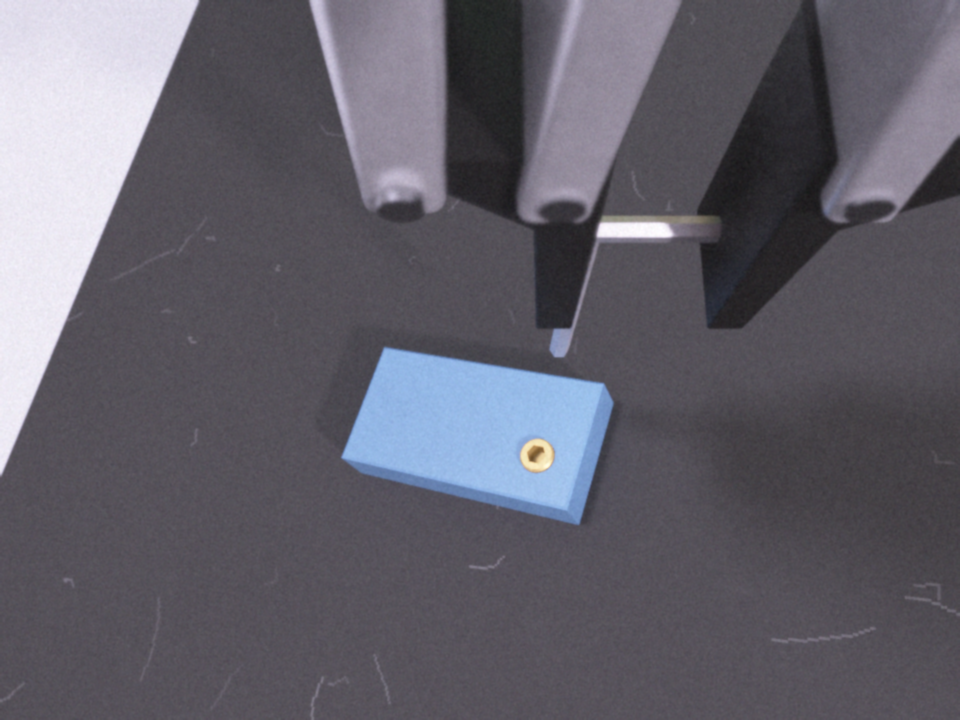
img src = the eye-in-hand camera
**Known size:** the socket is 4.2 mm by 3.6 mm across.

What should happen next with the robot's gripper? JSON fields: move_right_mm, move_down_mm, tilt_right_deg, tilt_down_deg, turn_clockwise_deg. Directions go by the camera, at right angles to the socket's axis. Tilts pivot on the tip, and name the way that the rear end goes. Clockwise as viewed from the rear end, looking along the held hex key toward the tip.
{"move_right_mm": -10.8, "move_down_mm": 10.9, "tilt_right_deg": -19, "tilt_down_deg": -9, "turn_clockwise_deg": 17}
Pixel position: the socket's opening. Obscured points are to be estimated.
(536, 454)
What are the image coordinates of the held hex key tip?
(558, 349)
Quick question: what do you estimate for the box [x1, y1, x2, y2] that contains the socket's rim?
[526, 445, 545, 463]
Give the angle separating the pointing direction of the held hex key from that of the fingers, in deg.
0 degrees
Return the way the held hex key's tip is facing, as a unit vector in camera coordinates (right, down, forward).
[0.00, 0.32, 0.95]
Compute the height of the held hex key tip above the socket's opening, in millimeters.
21.9 mm
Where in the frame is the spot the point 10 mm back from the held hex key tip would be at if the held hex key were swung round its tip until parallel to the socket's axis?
(544, 323)
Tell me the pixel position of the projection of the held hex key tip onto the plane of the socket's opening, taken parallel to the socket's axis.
(585, 397)
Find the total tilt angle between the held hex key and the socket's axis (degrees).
21 degrees
